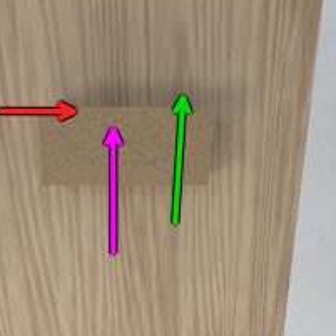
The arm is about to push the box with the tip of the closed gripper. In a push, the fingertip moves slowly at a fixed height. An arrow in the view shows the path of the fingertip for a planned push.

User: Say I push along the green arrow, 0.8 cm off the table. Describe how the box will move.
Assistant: It slides, and turns counterclockwise by about 50° (seen from above).
